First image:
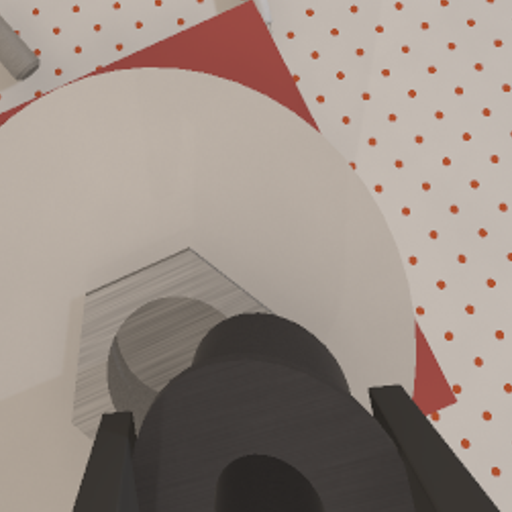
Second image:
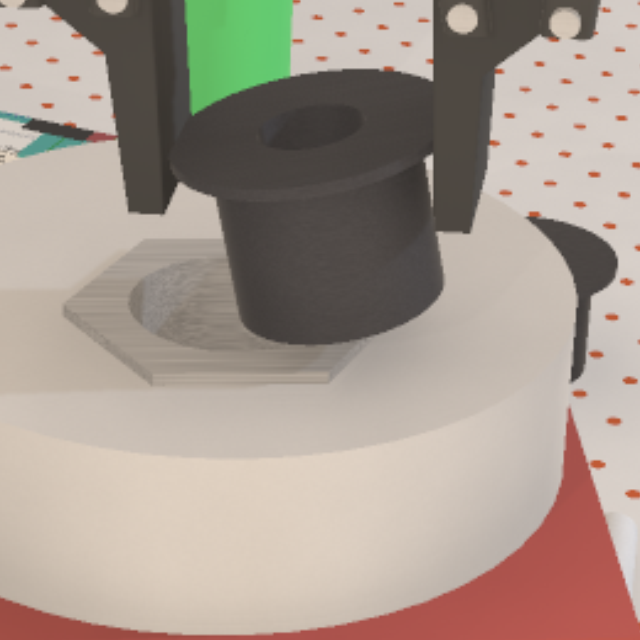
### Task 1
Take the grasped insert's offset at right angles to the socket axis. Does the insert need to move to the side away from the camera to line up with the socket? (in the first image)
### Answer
No
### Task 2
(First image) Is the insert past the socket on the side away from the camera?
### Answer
Yes
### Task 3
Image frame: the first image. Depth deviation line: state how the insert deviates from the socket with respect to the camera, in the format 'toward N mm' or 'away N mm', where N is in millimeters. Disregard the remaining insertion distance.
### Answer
away 4 mm
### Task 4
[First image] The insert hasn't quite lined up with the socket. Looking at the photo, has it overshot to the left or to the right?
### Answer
It has overshot to the right.
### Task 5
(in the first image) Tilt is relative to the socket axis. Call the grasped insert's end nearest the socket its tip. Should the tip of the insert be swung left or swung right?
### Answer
It should be swung left.
